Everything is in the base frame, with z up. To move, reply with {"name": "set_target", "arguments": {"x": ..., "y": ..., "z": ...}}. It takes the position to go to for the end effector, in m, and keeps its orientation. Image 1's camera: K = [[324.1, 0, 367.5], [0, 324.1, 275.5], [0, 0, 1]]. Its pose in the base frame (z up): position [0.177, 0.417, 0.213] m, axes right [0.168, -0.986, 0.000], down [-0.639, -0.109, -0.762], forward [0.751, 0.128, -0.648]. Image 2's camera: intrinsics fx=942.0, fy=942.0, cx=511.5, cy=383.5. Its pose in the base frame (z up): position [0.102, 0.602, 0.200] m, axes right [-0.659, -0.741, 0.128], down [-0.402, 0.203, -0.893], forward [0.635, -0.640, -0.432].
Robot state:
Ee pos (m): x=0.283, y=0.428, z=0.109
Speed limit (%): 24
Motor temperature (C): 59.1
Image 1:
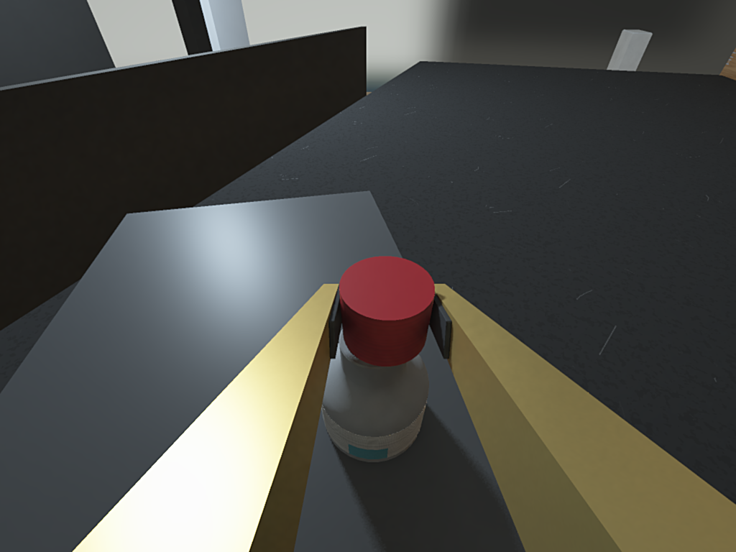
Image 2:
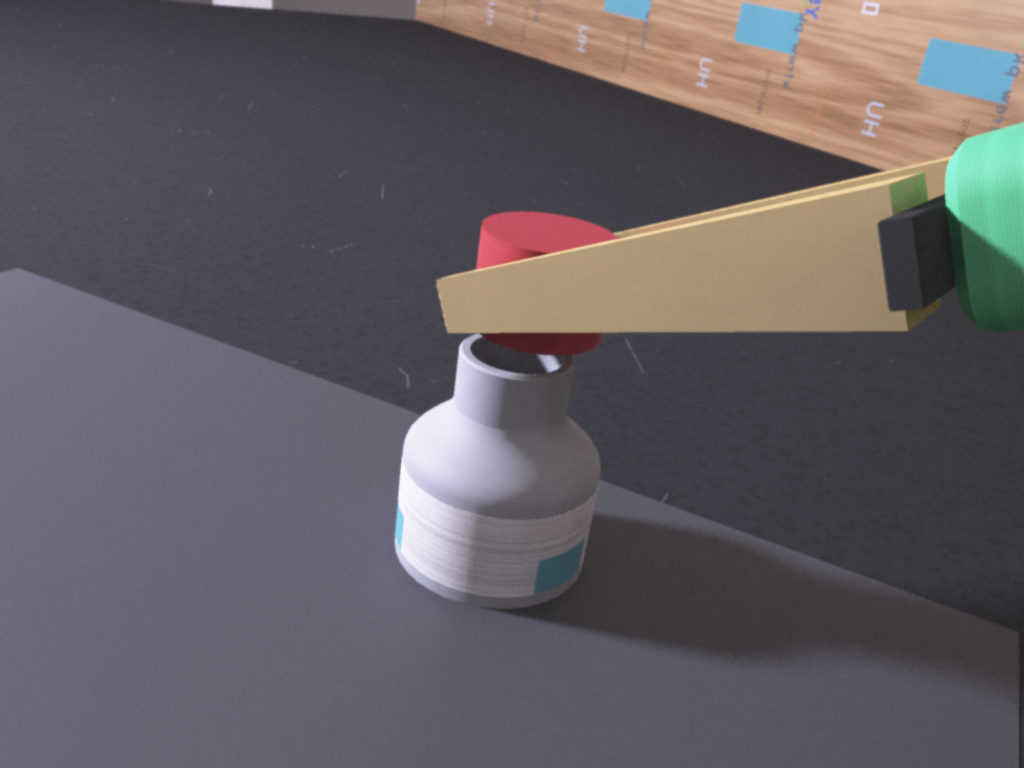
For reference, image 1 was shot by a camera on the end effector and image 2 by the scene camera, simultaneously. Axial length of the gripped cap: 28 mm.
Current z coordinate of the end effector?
0.109

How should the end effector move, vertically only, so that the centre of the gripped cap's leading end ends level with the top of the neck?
{"name": "set_target", "arguments": {"x": 0.283, "y": 0.428, "z": 0.102}}

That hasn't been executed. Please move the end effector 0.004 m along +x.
{"name": "set_target", "arguments": {"x": 0.287, "y": 0.428, "z": 0.109}}
